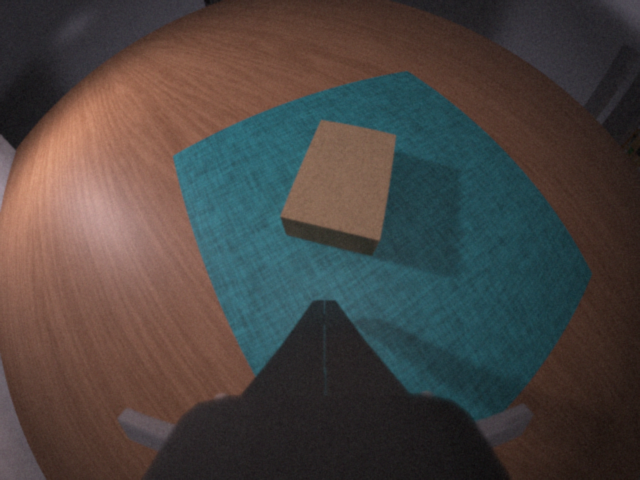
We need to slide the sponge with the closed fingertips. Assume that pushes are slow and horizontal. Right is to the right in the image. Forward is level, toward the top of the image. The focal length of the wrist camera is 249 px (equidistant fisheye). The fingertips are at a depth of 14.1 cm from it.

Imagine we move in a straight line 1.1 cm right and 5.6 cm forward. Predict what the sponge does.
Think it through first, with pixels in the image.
The push goes from (324, 302) to (339, 217).
In the image, it goes mostly up.
The center of mass is at (345, 180).
The push's line passes through the center of mass.
Pushing up, through the center of mass, slides it with almost no turn.
Answer: It slides along with almost no turn.

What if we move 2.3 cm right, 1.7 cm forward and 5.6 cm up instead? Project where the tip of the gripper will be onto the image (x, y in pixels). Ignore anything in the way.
(380, 234)

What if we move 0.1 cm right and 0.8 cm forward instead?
(326, 289)
